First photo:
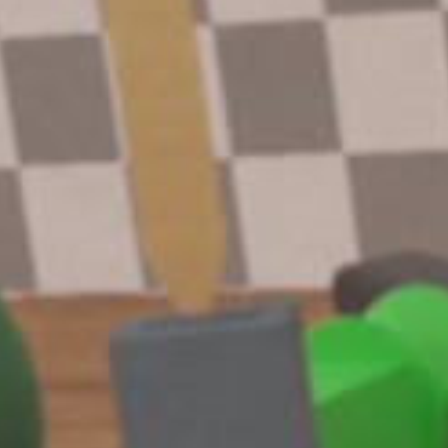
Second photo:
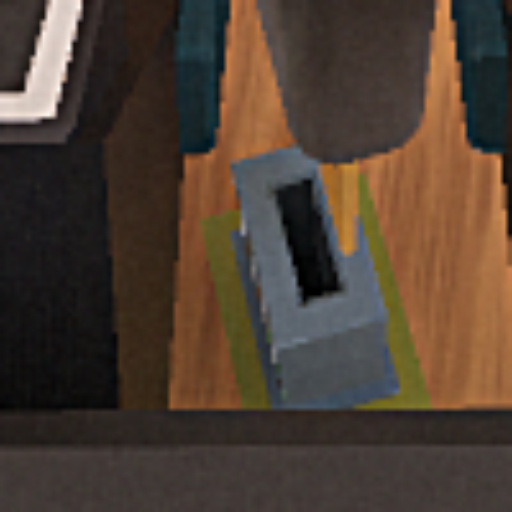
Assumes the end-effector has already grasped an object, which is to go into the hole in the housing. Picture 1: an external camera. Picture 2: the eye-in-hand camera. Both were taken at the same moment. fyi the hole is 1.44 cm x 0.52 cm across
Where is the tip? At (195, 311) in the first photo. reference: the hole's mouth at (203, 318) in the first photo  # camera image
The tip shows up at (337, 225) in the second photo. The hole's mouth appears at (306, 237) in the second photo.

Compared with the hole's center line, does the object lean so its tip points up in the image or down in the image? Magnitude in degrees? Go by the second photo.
0.0 degrees
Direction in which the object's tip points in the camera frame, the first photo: [0.12, 0.94, 0.31]
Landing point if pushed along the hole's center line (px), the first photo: (197, 325)
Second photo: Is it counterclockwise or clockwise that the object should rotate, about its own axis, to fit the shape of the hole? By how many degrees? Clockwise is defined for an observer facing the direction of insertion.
0.0 degrees
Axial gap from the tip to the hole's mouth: 1.7 mm
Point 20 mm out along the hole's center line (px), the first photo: (179, 166)
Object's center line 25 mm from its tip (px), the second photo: (336, 168)
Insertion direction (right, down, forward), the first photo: [0.12, 0.94, 0.31]
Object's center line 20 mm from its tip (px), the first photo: (171, 158)
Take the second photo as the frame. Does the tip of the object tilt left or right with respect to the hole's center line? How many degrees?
0.0 degrees
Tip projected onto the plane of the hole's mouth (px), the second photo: (338, 229)
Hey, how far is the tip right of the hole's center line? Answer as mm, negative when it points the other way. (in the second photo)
4.0
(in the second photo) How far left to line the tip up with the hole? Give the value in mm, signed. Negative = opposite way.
4.0
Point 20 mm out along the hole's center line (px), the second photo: (303, 193)
